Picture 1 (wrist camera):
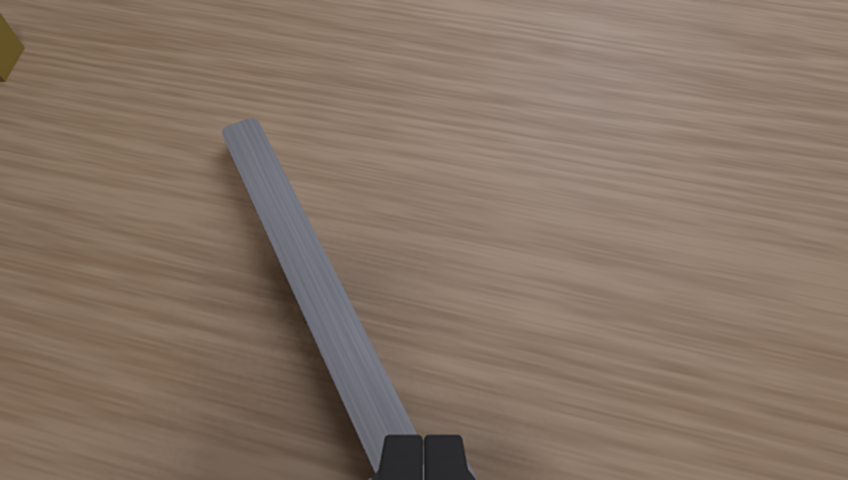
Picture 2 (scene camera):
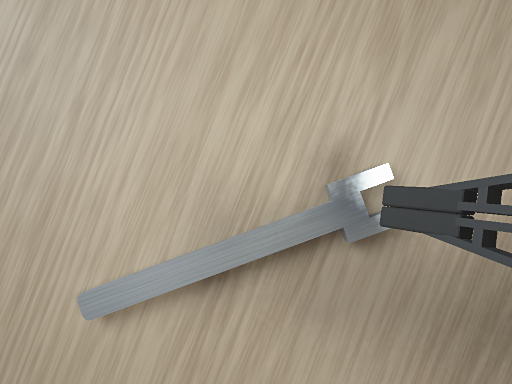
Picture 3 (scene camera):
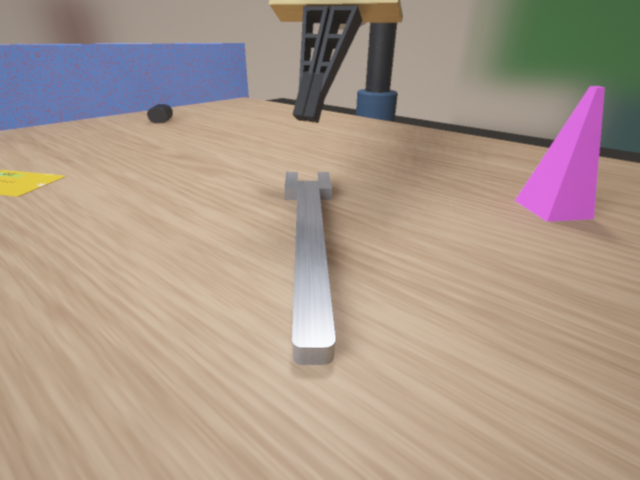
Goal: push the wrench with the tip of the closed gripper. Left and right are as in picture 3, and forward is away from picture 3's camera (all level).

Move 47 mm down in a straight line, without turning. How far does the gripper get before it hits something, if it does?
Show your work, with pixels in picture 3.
Path of the gripper's tip: (305, 118) to (305, 174)
Height above the table: 67 mm to 19 mm
Nothing is in the way.
Answer: All the way
